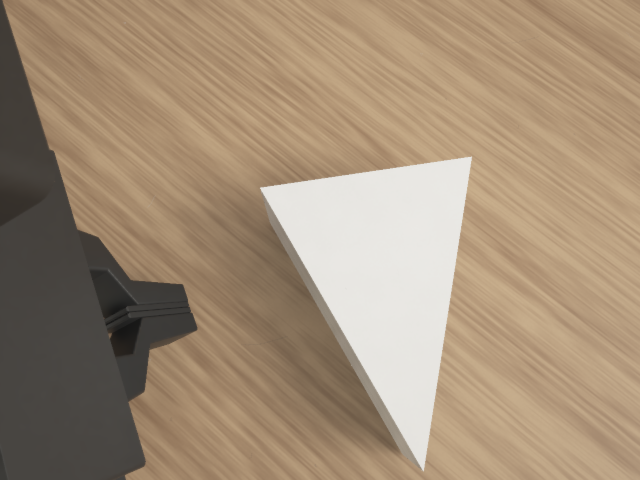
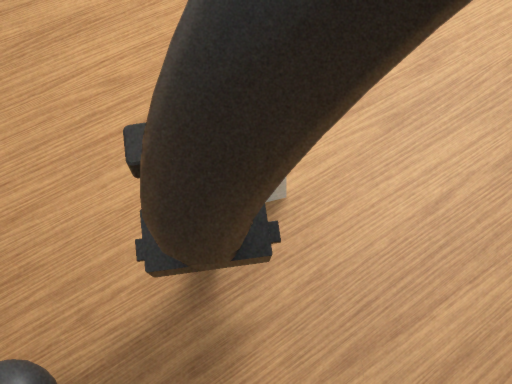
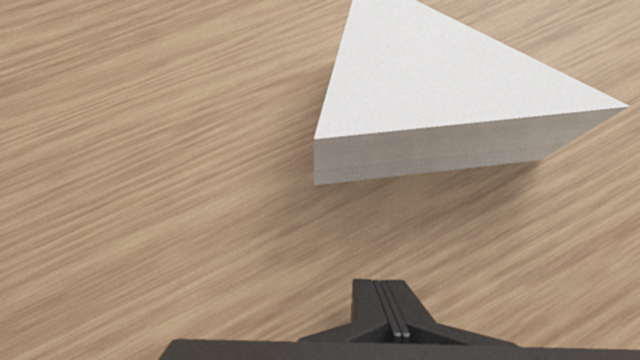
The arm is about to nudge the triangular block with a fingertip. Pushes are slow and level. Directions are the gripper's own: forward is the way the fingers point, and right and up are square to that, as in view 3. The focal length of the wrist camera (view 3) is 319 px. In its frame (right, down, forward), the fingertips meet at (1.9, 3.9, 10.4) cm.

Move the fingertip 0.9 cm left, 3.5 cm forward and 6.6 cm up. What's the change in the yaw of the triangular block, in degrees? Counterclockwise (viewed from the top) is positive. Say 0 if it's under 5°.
-40
